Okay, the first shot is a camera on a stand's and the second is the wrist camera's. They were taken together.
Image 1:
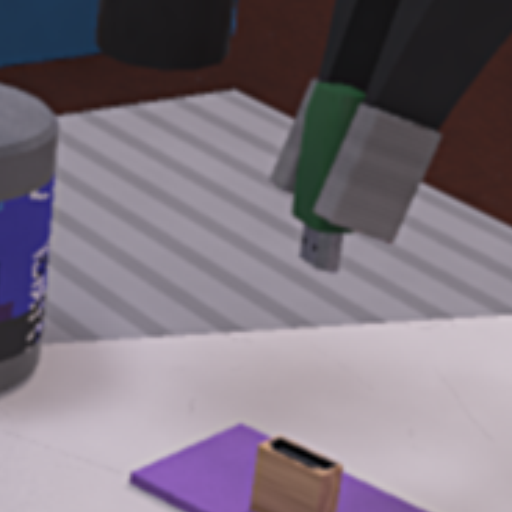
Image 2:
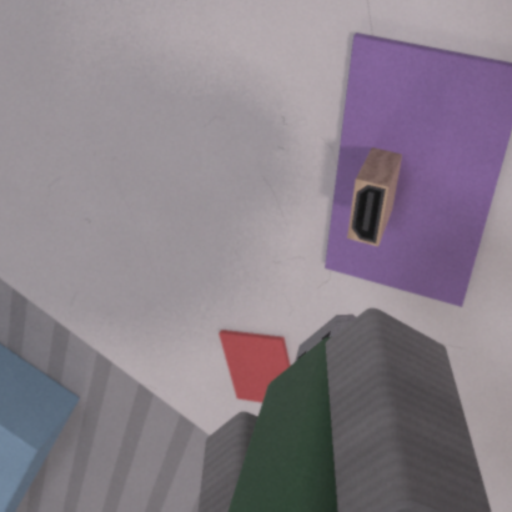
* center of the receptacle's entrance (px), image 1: (300, 454)
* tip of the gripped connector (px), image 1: (316, 263)
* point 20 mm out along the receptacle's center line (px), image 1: (311, 375)
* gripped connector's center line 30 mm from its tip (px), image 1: (335, 130)
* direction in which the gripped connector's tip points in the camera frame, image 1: [-0.07, 0.97, 0.24]
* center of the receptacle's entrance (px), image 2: (367, 213)
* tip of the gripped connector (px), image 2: (327, 337)
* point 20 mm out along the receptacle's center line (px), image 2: (345, 264)
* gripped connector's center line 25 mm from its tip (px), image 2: (299, 469)
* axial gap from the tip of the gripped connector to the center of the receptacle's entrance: 44.7 mm
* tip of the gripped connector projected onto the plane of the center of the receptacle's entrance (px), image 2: (383, 200)
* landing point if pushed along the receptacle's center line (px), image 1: (292, 442)
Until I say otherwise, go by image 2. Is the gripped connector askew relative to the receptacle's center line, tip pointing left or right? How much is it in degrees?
left, 7°
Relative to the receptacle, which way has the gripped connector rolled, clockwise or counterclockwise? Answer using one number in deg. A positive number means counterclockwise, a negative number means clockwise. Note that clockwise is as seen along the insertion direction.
-35
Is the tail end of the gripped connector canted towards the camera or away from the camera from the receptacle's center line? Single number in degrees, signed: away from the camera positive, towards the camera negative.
-6
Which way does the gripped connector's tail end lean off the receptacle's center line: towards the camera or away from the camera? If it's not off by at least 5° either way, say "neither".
towards
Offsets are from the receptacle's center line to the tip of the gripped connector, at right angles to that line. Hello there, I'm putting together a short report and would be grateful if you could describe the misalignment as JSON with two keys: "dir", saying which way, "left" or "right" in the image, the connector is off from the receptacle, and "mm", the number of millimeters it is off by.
{"dir": "right", "mm": 2.3}
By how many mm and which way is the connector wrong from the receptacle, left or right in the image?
2.3 mm right
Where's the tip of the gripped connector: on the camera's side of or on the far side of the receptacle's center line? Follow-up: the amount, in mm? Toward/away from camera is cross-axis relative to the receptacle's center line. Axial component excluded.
camera's side, 5.3 mm
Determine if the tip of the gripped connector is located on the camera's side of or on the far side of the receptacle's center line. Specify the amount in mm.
camera's side, 5.3 mm
